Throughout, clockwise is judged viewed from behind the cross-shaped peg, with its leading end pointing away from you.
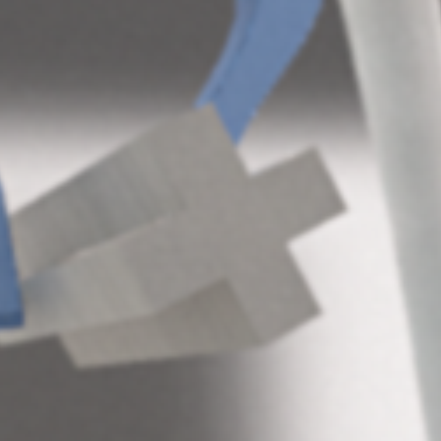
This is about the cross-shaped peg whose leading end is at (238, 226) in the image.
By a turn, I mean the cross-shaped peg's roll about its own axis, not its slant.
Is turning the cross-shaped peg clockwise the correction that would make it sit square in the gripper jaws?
no
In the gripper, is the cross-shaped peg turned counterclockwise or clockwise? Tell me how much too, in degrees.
clockwise, 22 deg
